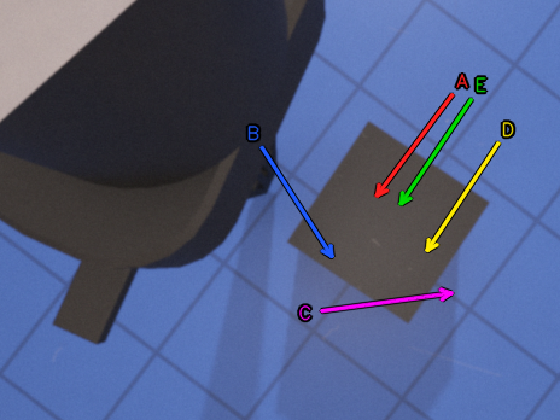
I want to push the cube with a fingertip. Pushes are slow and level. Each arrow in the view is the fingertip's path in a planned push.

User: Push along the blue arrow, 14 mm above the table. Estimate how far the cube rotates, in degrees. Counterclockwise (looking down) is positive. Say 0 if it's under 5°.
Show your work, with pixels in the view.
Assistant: The push goes from [261, 147] to [331, 256].
In the view, it goes mostly down.
The center of mass is at [383, 227].
The push's line passes left of the center of mass.
Pushing down, left of the center of mass, turns it counterclockwise.
Answer: 23
